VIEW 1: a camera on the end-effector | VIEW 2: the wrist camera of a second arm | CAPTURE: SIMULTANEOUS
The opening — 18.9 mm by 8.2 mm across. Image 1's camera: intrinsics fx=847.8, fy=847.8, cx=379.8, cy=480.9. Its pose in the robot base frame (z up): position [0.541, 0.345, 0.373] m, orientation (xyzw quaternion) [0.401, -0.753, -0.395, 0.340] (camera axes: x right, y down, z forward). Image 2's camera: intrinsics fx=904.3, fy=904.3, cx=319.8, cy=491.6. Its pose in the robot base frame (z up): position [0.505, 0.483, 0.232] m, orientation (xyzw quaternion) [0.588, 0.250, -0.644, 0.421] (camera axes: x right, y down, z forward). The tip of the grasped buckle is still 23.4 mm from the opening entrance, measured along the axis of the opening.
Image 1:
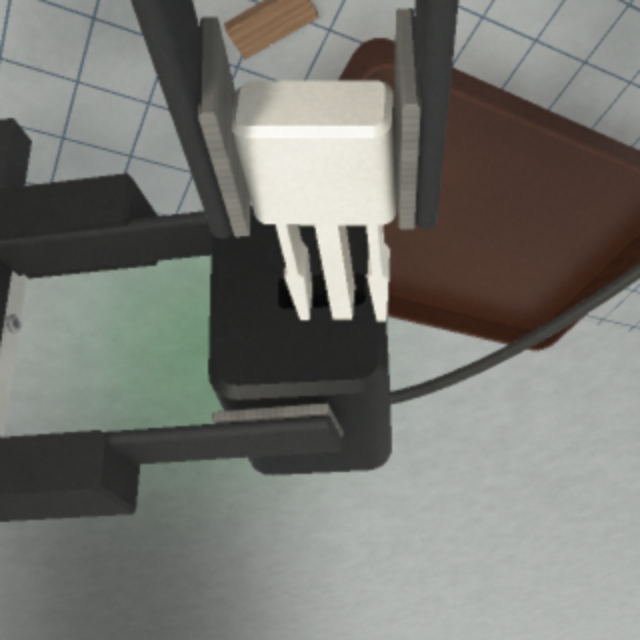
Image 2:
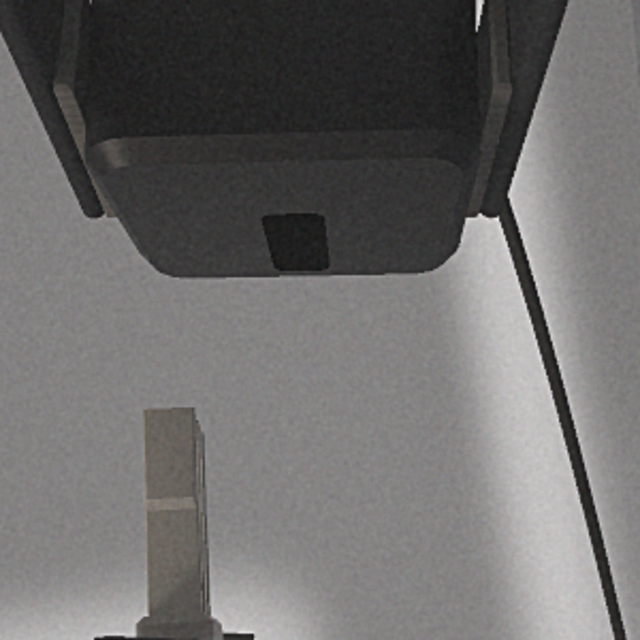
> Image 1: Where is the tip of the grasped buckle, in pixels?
(344, 304)

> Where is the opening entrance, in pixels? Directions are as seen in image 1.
(321, 290)

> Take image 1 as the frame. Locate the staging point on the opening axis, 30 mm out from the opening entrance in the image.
(306, 202)

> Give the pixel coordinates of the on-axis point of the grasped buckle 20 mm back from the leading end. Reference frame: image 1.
(332, 233)

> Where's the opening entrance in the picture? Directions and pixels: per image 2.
(297, 244)

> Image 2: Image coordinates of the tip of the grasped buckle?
(175, 422)

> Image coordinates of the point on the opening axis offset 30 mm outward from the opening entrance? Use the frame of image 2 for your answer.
(297, 460)

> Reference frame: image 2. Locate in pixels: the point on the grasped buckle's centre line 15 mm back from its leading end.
(178, 528)

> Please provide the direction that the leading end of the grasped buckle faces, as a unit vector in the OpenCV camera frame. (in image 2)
[-0.06, -0.98, 0.17]

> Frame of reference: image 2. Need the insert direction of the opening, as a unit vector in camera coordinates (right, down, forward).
[0.00, -0.99, 0.14]

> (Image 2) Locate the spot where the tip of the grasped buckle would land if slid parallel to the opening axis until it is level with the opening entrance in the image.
(178, 264)

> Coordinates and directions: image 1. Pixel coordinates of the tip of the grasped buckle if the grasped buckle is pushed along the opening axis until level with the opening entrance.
(351, 362)

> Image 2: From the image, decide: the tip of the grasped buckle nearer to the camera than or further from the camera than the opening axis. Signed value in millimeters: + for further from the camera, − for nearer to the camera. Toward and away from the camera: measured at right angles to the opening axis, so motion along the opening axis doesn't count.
8.5

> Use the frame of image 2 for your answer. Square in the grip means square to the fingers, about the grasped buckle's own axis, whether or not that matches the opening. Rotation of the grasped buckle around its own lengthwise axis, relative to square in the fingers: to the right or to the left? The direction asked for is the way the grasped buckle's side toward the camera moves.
Right

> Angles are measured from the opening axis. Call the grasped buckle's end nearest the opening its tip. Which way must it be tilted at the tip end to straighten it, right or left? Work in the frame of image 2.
right

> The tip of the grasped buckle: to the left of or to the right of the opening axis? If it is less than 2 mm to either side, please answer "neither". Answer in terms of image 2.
Left

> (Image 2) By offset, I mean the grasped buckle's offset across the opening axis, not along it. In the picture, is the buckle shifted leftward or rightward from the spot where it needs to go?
It's shifted leftward.

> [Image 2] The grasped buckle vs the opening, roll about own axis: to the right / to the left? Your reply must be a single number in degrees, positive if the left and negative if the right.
-5.6

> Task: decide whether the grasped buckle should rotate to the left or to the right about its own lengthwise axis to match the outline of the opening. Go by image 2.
Left
